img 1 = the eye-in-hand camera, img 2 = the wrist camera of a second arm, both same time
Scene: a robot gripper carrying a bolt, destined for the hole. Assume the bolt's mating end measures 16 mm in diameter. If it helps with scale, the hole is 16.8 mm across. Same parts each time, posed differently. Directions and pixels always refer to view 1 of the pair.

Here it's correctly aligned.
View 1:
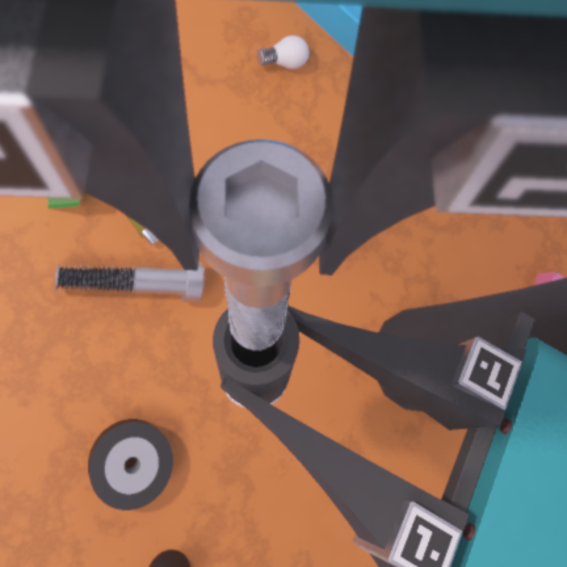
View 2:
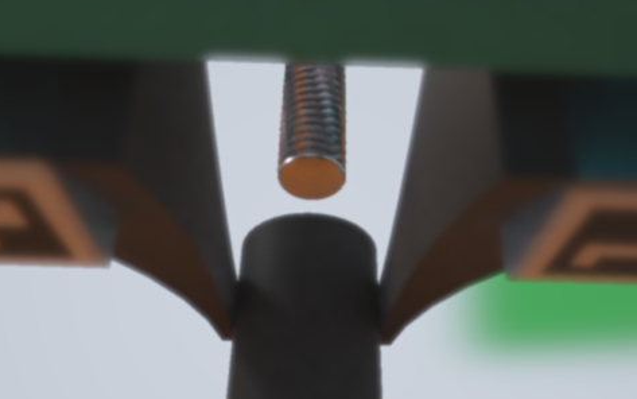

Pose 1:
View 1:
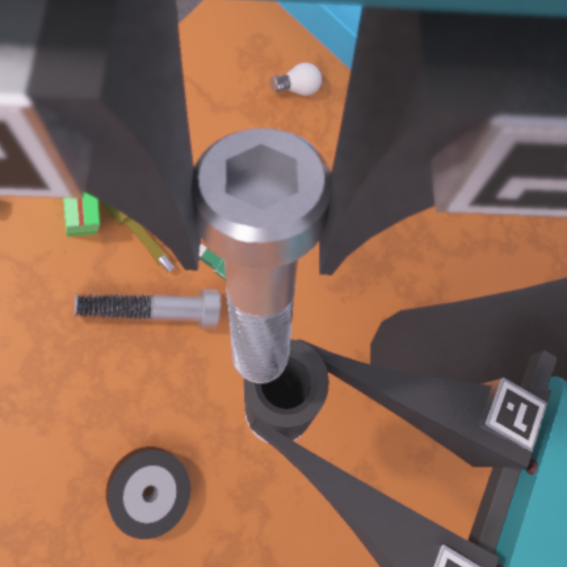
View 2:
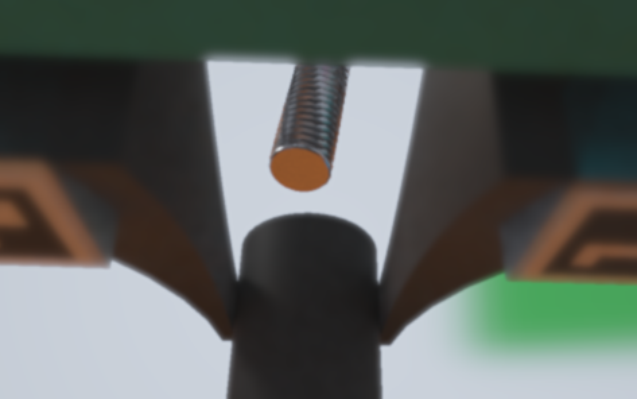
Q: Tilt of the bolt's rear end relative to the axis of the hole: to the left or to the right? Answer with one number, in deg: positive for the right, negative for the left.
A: -1
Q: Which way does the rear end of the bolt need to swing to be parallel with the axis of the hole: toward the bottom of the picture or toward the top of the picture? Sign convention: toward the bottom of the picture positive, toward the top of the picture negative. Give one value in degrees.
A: 9
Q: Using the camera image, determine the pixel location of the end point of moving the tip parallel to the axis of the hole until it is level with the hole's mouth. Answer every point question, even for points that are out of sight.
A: (259, 376)
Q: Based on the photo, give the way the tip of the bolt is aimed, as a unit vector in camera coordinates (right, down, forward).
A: [-0.03, 0.59, 0.81]

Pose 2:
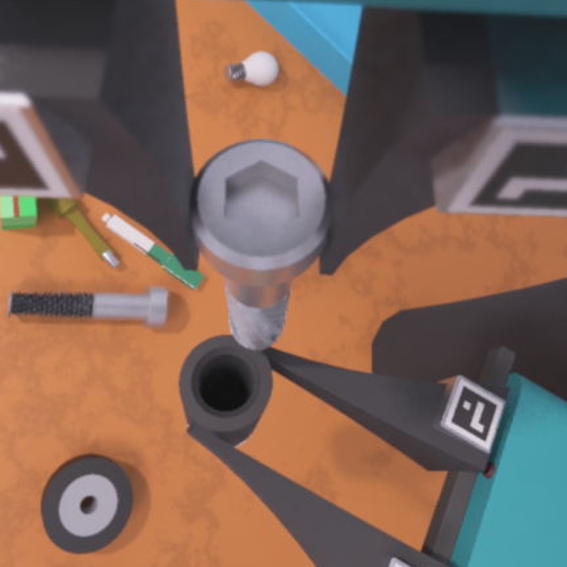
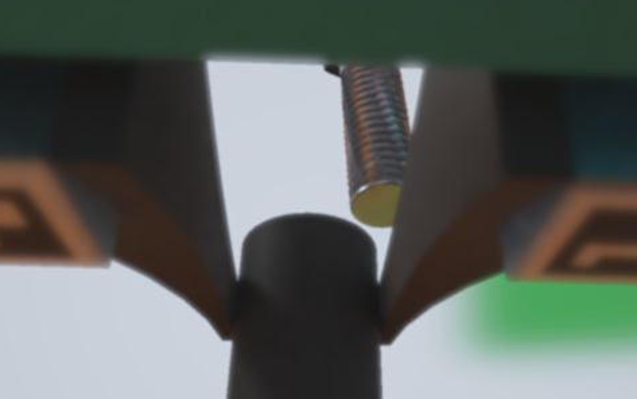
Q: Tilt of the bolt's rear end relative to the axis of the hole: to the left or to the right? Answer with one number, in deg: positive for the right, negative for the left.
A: -3
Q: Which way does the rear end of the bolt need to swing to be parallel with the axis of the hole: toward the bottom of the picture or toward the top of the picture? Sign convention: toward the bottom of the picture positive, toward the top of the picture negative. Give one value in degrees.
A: -1
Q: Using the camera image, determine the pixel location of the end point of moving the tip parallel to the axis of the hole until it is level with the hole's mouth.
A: (254, 334)
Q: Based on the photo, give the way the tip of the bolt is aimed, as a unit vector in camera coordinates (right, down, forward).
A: [-0.05, 0.44, 0.89]

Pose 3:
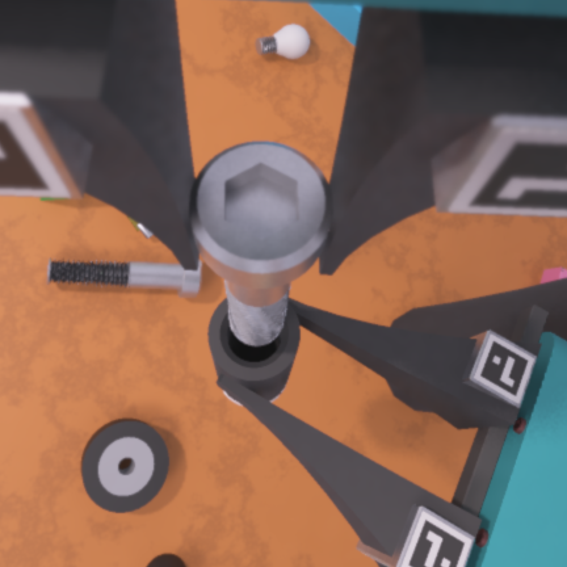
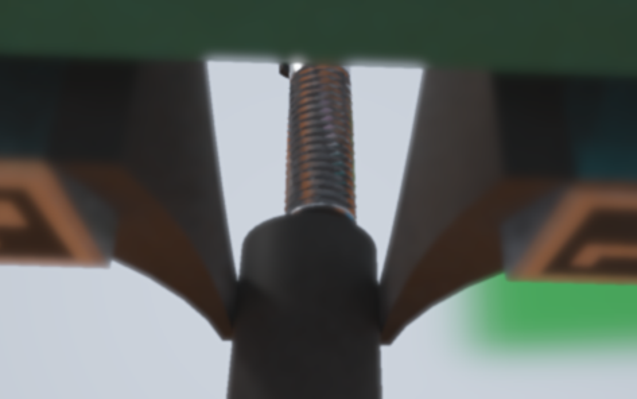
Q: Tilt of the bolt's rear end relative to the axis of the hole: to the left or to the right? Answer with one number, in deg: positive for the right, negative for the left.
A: 0
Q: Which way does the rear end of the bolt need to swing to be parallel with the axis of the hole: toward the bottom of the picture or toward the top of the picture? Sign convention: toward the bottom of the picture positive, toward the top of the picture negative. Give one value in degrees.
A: -1
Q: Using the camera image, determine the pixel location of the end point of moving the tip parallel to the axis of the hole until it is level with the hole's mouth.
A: (256, 325)
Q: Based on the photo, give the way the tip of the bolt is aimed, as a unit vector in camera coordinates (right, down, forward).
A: [-0.05, 0.43, 0.90]

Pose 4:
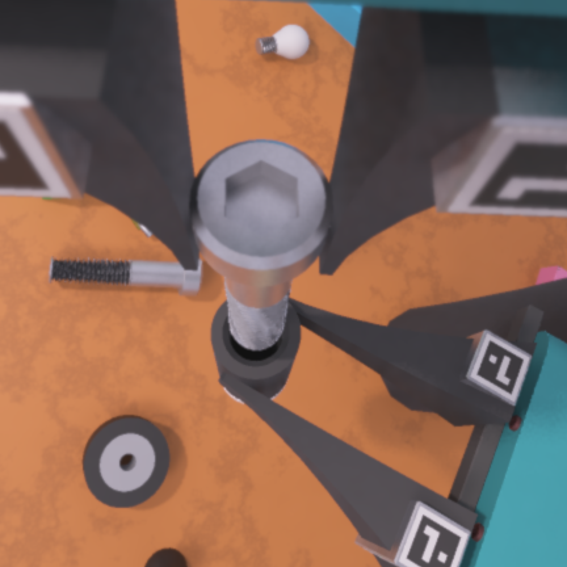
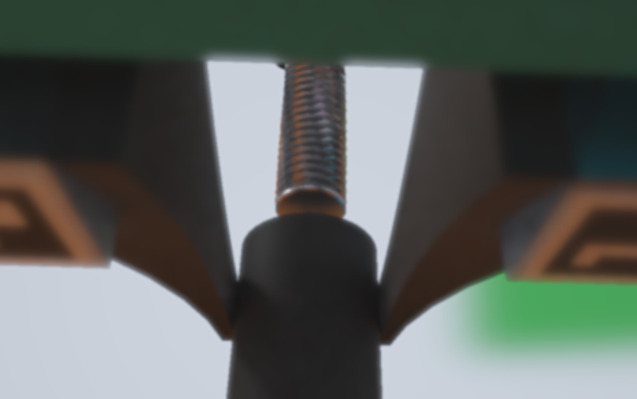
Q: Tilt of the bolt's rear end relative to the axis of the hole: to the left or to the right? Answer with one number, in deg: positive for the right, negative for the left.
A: 0
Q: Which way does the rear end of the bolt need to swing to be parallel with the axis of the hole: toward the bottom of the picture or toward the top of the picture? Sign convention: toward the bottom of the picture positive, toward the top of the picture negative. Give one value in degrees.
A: 0
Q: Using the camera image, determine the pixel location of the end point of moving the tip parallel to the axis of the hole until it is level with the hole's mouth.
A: (256, 332)
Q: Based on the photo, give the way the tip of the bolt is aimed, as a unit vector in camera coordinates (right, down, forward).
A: [-0.05, 0.44, 0.89]

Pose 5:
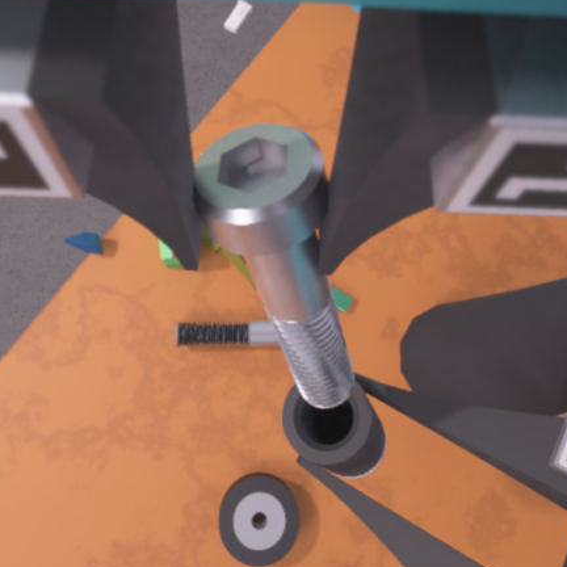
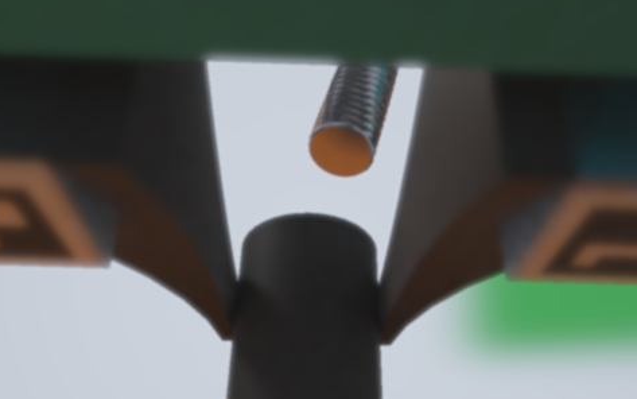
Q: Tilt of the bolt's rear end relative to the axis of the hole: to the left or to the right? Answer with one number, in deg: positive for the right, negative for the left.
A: 1
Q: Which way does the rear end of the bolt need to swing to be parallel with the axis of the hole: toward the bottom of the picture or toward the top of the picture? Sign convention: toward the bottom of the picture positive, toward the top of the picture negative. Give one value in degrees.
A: 14
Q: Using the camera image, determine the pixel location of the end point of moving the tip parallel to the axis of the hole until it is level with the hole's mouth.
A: (340, 399)
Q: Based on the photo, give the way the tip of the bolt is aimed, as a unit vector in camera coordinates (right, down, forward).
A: [0.20, 0.67, 0.71]
